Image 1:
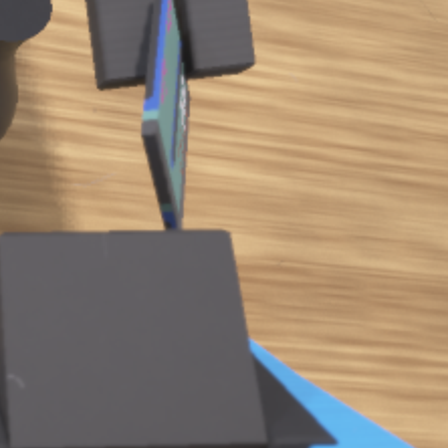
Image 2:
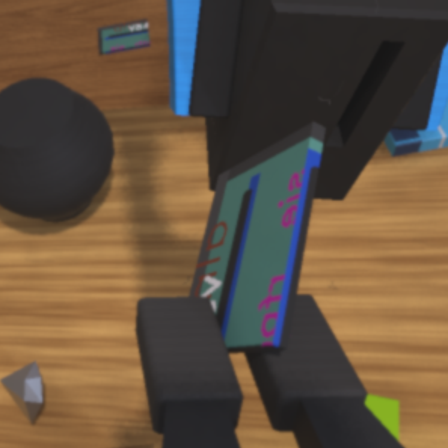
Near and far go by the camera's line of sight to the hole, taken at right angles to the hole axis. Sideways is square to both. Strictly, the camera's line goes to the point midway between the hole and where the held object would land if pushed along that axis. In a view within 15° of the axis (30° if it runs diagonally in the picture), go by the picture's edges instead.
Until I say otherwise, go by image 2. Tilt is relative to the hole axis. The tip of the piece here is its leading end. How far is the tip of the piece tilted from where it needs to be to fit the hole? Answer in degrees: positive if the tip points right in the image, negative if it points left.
+16°
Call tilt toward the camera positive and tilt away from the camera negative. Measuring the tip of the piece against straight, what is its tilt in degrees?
+4°
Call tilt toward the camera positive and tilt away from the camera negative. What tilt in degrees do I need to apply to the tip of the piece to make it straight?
-4°
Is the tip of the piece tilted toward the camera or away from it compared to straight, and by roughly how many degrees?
Toward the camera, 4°
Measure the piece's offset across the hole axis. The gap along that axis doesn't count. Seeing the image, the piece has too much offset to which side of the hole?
The left
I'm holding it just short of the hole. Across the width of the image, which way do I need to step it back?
To the right.
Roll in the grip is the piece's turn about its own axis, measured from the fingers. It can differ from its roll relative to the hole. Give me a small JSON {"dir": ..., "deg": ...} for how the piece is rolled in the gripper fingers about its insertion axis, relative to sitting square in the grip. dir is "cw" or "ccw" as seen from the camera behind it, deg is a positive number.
{"dir": "cw", "deg": 19}
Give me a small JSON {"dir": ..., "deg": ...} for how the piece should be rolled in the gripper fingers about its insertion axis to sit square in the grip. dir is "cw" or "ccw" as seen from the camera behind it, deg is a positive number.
{"dir": "ccw", "deg": 19}
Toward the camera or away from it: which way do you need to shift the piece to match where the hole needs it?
Away
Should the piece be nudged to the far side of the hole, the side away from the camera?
Yes
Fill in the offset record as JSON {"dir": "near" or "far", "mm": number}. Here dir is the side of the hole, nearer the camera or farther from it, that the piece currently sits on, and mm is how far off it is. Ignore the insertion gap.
{"dir": "near", "mm": 8.0}
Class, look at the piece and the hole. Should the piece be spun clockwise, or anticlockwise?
anticlockwise
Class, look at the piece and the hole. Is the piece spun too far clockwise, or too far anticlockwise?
clockwise
